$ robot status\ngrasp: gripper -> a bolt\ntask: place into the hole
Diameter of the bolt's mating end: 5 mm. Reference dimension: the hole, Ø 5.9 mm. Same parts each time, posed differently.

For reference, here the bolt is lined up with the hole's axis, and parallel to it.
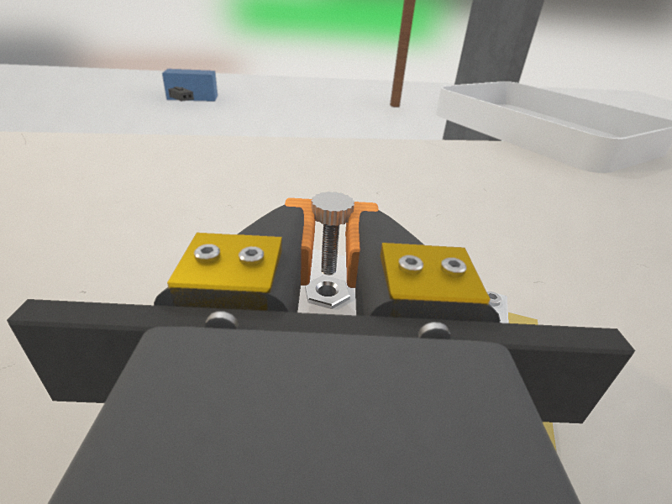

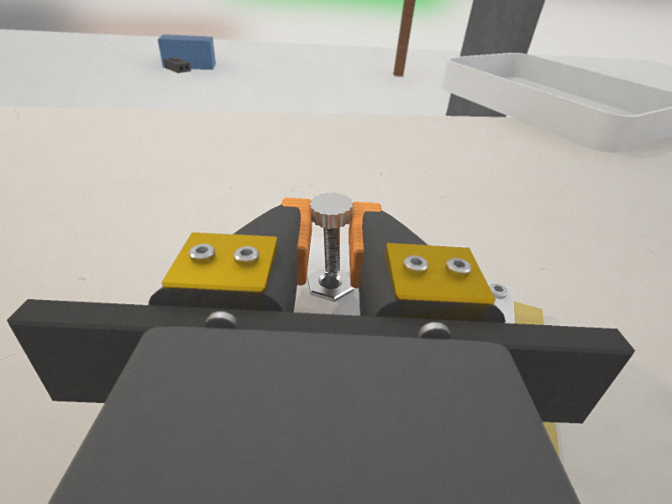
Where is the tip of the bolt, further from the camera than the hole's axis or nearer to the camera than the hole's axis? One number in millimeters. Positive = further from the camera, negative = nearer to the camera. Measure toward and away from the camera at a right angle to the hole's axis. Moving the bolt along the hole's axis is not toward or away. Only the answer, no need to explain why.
1.9

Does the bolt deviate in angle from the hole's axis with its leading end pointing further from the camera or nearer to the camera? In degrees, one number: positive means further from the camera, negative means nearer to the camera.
0

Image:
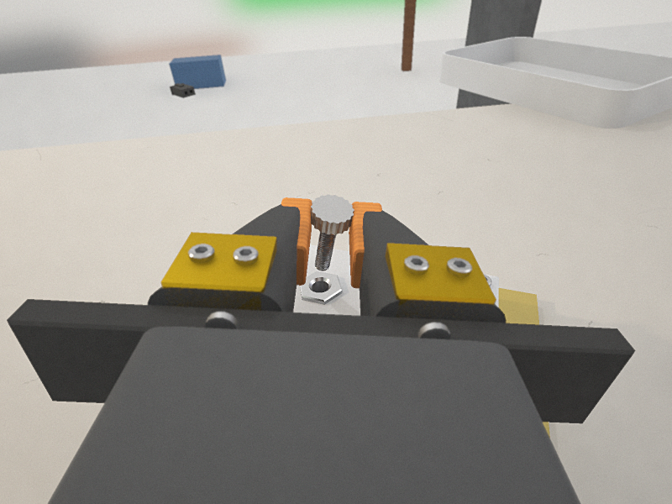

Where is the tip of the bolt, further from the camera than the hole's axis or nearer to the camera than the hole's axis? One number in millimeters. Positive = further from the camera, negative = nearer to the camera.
-0.8

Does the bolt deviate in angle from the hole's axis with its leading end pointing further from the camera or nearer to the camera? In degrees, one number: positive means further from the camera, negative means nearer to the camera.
10

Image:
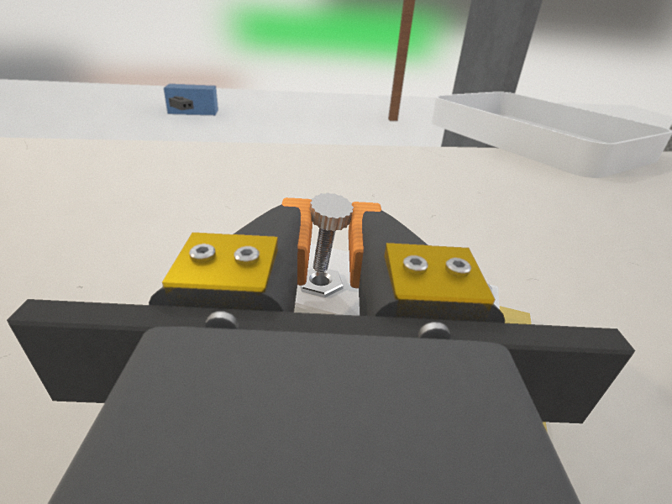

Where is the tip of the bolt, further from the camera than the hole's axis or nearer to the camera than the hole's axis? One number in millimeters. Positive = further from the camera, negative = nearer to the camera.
-1.4

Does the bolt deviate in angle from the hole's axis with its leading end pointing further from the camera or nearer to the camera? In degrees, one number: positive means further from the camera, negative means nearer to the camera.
9

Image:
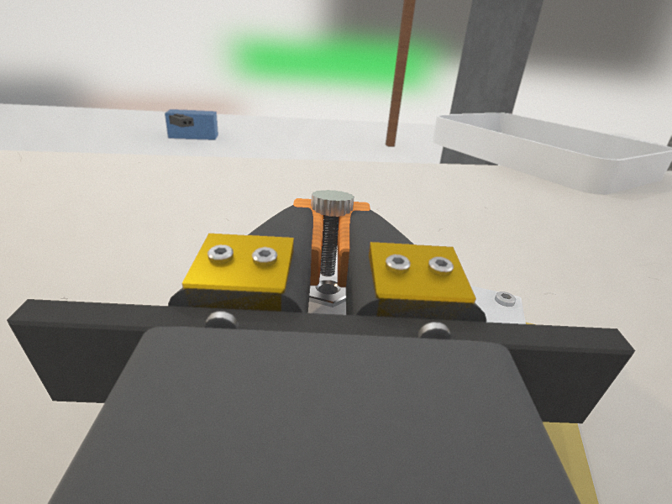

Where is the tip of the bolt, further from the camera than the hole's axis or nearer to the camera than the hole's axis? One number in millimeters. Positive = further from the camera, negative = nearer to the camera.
3.5

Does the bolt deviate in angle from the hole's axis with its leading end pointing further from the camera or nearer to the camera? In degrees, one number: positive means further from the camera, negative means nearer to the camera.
-6

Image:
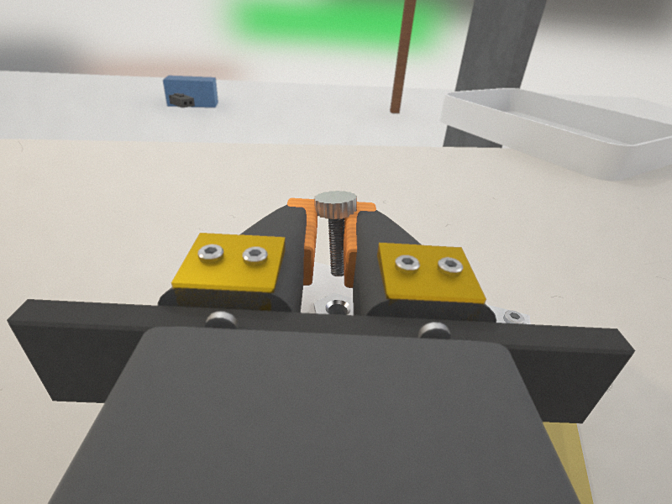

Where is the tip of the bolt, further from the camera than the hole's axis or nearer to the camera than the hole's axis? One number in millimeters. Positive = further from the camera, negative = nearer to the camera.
7.2

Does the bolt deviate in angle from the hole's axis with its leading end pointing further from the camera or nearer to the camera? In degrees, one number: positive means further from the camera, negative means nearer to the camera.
-8
